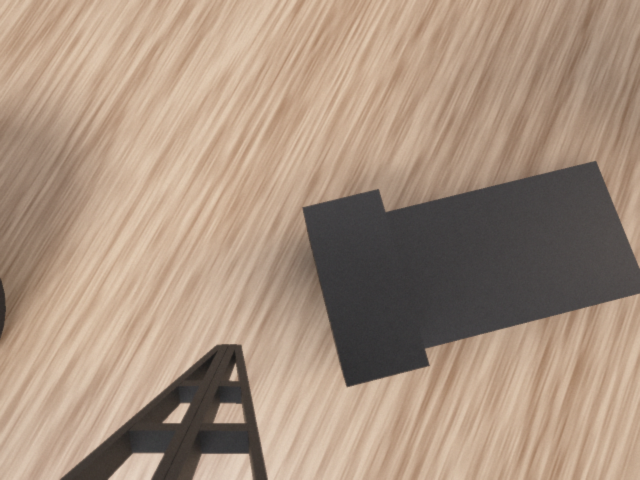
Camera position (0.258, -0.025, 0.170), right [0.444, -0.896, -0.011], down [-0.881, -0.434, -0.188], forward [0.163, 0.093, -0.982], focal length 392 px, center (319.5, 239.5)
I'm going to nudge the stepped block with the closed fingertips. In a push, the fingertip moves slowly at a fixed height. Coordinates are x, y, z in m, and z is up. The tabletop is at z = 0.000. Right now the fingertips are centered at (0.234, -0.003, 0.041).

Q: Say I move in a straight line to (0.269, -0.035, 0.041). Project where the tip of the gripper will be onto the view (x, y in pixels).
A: (369, 296)

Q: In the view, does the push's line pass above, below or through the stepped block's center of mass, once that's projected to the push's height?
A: Through it

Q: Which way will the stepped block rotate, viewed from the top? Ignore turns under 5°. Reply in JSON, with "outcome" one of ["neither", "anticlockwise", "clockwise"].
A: {"outcome": "neither"}

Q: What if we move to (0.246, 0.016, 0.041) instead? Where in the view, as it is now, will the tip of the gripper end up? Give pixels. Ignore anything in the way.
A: (196, 290)
